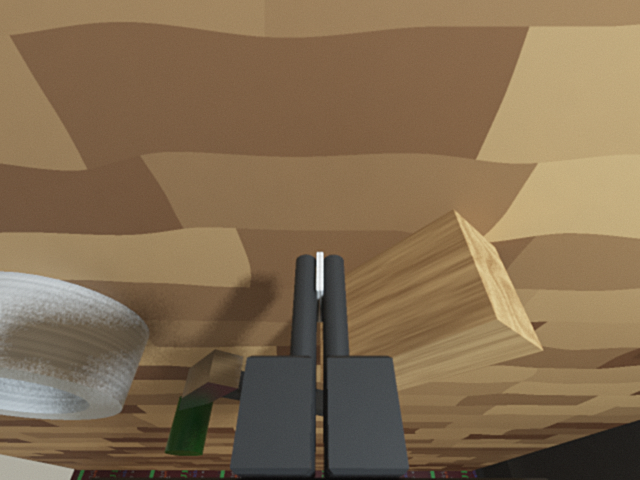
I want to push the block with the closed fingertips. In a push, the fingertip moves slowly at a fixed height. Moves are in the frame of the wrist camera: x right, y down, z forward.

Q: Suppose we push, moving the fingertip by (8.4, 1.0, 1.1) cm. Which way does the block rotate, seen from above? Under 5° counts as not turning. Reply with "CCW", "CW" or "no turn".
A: CW
